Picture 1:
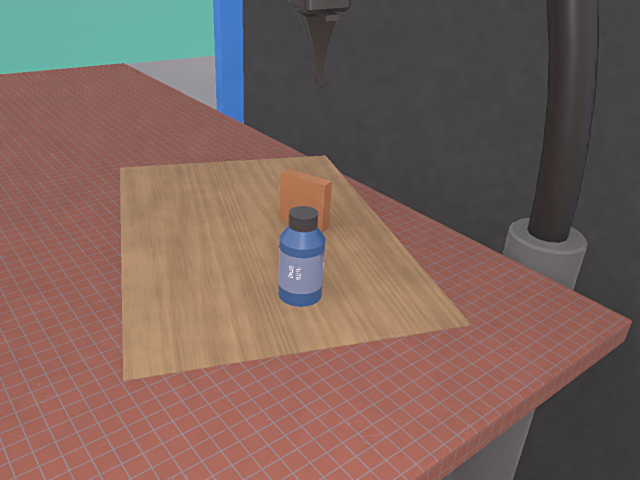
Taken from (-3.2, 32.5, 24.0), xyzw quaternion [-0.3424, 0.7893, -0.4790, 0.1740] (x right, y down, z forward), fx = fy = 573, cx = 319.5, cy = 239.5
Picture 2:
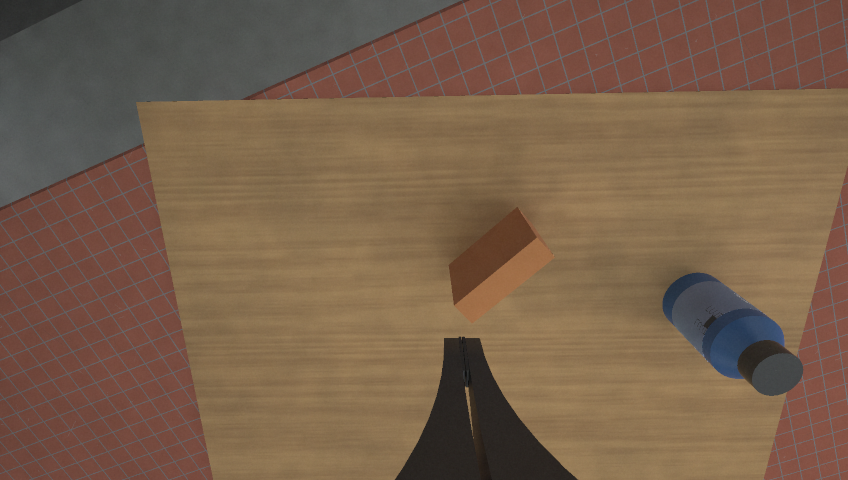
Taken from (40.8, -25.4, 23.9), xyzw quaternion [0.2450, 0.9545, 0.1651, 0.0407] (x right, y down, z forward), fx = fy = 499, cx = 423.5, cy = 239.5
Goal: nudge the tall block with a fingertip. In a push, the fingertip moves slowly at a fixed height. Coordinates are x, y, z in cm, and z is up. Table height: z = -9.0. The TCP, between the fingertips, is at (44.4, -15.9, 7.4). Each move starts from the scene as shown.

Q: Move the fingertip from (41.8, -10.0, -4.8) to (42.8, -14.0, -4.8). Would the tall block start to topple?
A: Yes

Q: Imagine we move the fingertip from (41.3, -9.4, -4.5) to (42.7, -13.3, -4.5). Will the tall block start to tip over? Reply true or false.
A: true

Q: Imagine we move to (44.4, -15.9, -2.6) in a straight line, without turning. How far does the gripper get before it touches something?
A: All the way
